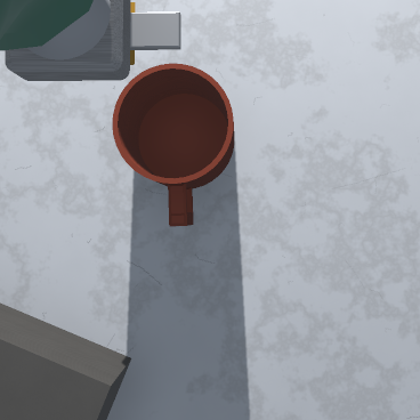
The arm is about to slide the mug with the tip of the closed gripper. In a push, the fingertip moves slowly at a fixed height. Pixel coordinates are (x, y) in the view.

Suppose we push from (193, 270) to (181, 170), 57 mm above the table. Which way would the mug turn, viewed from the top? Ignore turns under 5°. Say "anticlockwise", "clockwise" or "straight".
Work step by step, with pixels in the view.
In the view, it goes mostly up.
The center of mass is at (180, 141).
The push's line passes through the center of mass.
Pushing up, through the center of mass, slides it with almost no turn.
Answer: straight
